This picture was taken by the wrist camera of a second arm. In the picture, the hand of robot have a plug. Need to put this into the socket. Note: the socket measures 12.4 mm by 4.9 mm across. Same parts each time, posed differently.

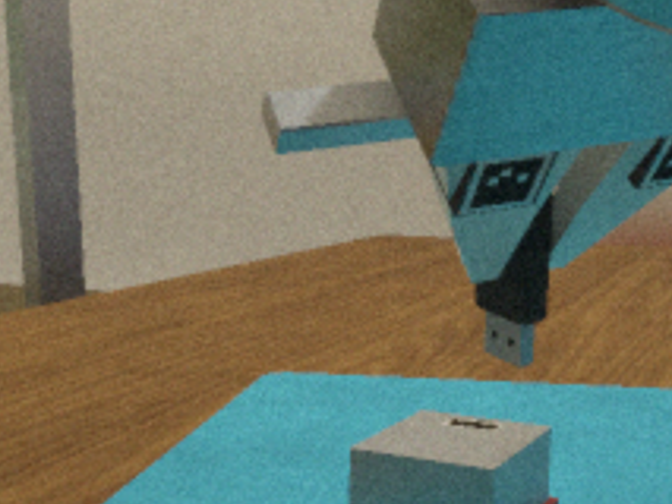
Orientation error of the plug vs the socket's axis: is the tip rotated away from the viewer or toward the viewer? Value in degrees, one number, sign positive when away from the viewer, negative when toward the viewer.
15

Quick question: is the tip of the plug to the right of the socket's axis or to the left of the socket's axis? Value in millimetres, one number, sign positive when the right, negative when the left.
8.1
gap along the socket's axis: 18.6 mm

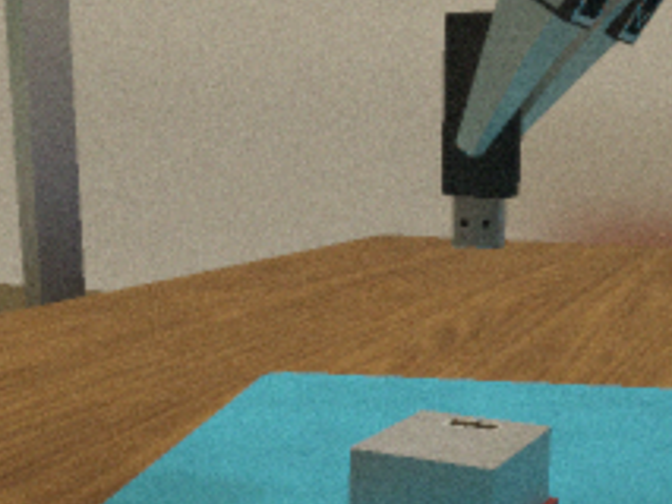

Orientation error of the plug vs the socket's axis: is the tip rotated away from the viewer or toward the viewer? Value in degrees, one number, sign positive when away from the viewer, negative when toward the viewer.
0

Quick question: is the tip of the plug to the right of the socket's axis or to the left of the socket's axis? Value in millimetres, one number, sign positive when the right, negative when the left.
0.0
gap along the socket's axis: 43.8 mm

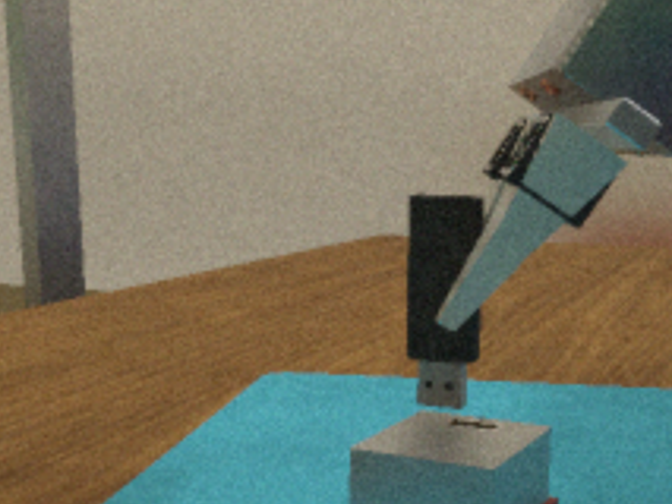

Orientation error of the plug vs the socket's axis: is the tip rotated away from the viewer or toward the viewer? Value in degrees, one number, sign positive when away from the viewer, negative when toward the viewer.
0

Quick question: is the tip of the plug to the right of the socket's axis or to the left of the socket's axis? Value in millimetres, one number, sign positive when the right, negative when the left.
-8.0
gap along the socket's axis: 2.5 mm

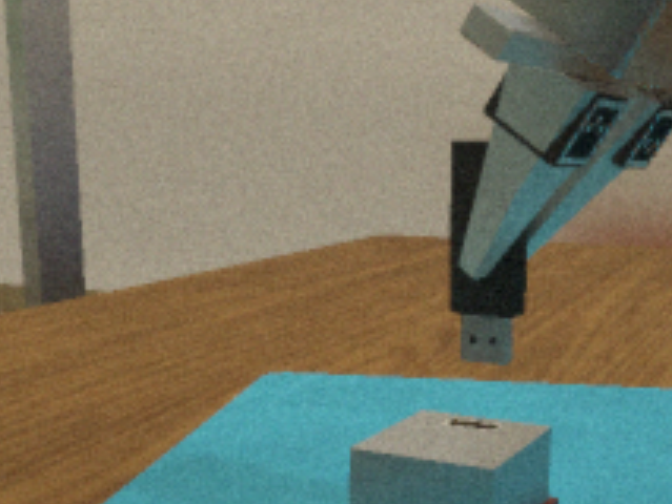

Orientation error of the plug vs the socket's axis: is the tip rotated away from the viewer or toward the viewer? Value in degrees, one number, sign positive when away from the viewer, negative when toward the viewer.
1

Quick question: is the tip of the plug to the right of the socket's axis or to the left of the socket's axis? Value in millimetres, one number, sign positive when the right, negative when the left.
2.8
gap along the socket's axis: 15.7 mm

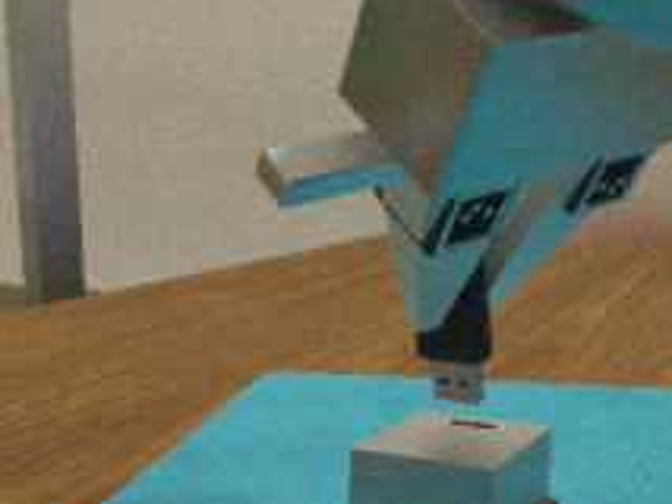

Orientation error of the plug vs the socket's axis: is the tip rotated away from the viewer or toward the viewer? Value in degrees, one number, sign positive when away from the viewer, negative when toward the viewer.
14

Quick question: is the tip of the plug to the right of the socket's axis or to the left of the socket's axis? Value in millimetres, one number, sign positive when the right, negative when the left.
-3.3
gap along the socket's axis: 6.8 mm

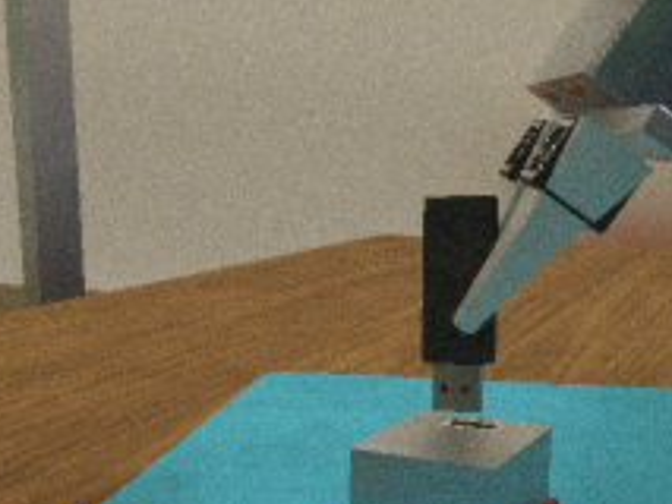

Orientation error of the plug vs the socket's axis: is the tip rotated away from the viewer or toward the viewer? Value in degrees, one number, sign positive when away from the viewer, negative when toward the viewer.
-9

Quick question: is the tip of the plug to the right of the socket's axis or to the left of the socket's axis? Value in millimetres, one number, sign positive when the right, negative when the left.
-3.9
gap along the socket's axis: 2.8 mm

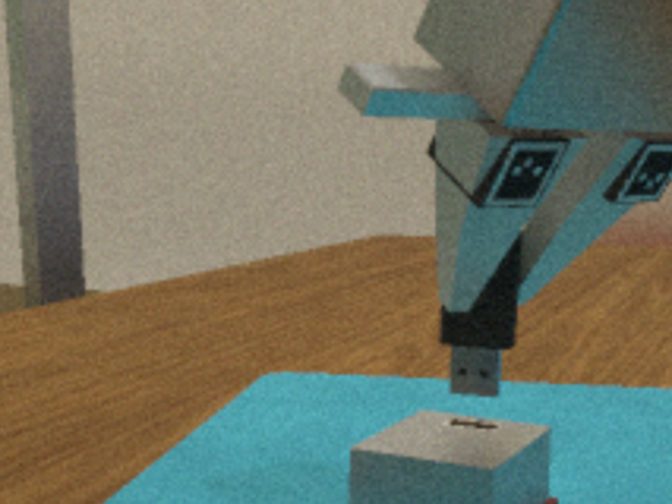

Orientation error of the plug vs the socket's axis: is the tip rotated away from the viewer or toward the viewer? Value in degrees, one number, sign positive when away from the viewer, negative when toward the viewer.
-5

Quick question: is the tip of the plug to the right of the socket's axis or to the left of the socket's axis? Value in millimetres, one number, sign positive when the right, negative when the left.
0.2
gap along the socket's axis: 7.7 mm
